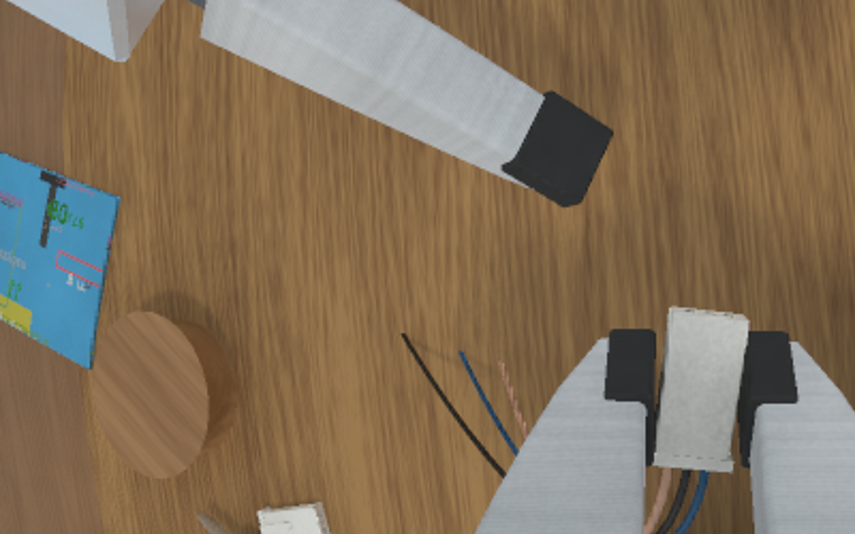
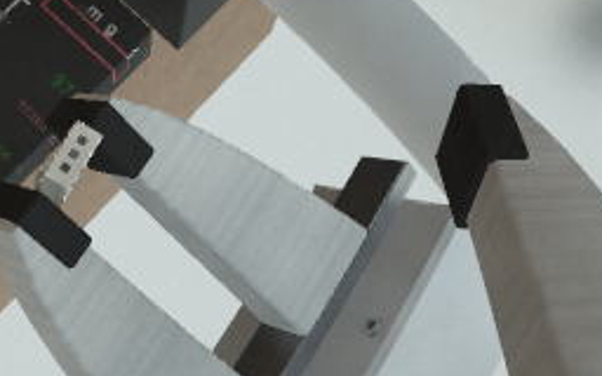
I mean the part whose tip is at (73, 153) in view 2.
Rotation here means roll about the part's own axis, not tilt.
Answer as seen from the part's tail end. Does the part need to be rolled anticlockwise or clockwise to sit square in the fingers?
anticlockwise
